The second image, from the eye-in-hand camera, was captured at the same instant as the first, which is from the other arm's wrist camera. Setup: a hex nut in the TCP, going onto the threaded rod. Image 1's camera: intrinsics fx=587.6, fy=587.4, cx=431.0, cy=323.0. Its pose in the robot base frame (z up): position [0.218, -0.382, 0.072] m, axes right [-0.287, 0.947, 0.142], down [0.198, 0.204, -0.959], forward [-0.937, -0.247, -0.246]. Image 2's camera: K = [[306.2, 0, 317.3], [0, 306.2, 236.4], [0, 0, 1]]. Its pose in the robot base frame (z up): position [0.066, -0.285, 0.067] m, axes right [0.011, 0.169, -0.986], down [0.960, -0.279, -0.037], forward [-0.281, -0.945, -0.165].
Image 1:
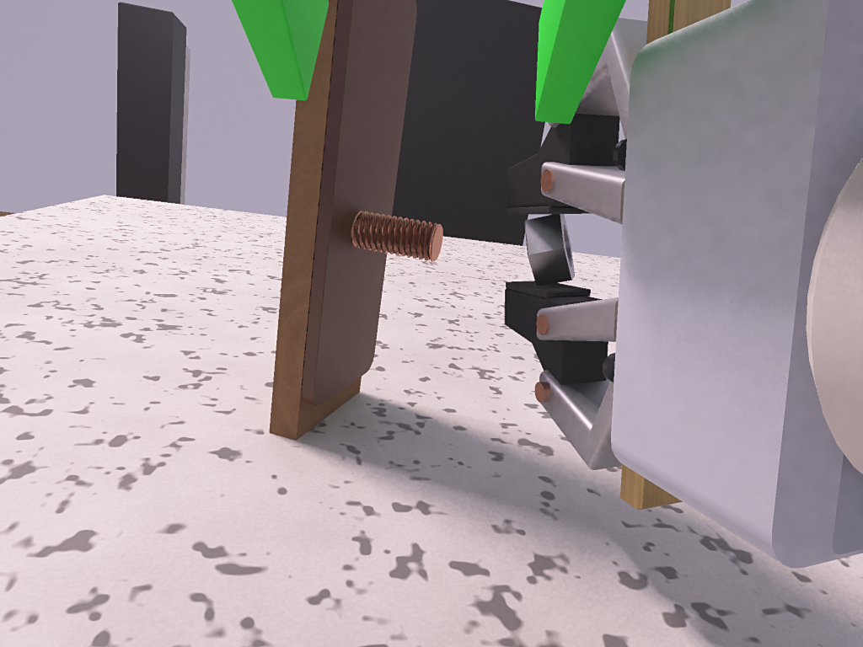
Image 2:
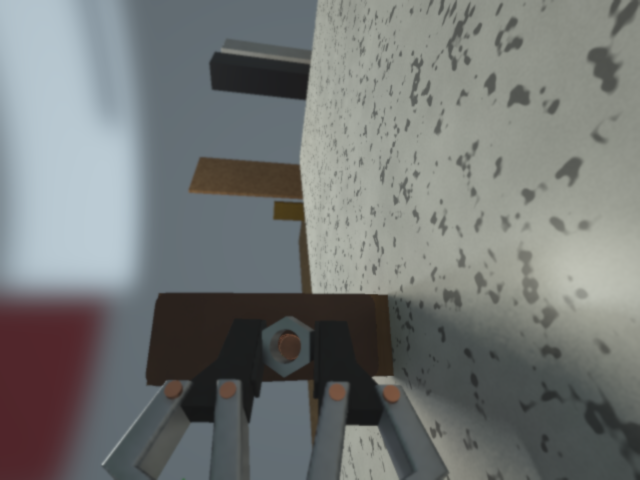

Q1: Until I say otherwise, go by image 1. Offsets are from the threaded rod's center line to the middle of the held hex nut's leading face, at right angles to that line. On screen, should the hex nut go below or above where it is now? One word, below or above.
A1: below

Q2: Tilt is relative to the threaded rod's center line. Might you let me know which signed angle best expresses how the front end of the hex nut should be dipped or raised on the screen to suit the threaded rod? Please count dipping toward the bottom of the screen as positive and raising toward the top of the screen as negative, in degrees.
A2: -21°

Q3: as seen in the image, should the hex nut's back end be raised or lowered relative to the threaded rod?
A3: it should be lowered.

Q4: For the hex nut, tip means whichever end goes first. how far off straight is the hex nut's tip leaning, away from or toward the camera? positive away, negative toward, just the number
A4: +3°

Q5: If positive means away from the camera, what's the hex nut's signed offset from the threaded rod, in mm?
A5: +2.2 mm

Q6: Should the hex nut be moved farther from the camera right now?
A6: No
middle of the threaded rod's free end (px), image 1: [437, 243]
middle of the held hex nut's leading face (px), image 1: [533, 252]
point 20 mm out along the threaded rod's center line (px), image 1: [515, 257]
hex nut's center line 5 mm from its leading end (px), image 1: [553, 248]
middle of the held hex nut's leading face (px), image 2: [292, 344]
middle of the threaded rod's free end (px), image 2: [291, 347]
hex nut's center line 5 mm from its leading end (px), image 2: [288, 345]
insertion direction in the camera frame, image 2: [-0.17, 0.28, 0.95]
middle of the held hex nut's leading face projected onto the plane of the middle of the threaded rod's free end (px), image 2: [287, 341]
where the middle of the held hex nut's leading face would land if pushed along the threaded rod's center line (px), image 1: [441, 236]
